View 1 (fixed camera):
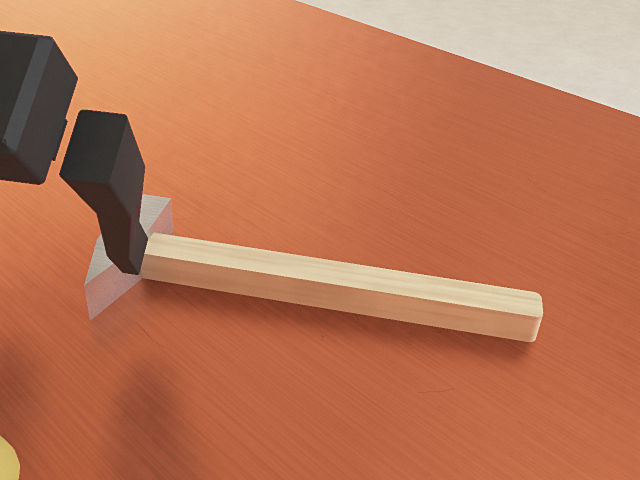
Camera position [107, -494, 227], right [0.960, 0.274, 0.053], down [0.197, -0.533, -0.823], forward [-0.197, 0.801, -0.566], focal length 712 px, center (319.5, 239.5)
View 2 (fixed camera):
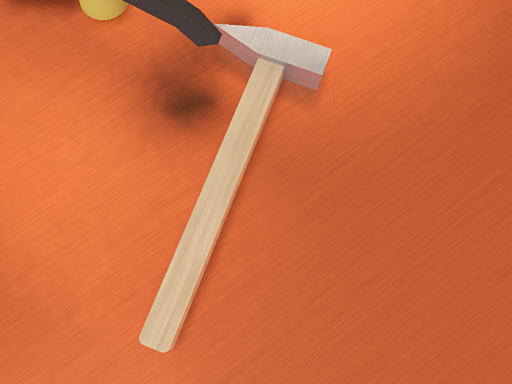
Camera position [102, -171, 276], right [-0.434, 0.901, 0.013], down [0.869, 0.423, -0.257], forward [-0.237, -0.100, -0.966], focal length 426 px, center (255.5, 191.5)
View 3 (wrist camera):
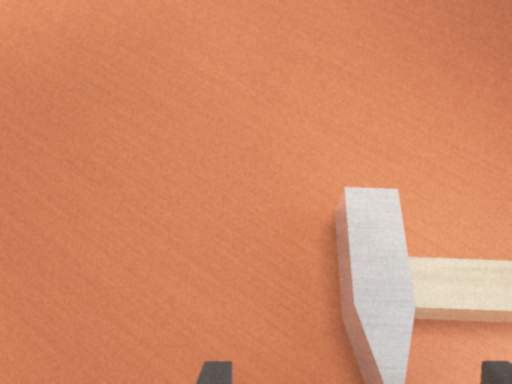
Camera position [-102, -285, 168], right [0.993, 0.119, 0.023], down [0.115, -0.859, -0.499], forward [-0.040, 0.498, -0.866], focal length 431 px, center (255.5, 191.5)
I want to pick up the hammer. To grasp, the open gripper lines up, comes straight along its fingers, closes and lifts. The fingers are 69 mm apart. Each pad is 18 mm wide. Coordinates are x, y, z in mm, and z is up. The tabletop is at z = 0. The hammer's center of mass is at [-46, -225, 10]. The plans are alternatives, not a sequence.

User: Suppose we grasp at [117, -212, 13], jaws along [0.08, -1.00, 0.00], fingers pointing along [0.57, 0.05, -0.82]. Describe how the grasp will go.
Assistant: It swings in the fingers, since they grip too far from its center of mass.

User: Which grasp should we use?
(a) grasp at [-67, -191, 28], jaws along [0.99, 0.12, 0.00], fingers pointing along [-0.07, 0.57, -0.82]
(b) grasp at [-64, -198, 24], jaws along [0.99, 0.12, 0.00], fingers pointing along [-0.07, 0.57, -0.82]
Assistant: (b)

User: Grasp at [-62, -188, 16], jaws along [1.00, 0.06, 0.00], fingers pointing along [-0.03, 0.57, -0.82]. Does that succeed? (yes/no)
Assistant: yes

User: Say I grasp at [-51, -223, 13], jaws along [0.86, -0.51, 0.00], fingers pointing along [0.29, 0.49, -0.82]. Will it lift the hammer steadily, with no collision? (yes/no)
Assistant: no

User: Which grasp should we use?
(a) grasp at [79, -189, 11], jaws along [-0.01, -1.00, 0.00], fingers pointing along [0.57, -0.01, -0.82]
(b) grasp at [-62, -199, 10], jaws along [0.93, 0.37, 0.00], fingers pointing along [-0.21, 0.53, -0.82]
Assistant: (b)

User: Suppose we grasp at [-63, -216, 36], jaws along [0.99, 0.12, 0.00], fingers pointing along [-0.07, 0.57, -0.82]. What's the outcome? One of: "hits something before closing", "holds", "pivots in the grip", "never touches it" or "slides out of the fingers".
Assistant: never touches it
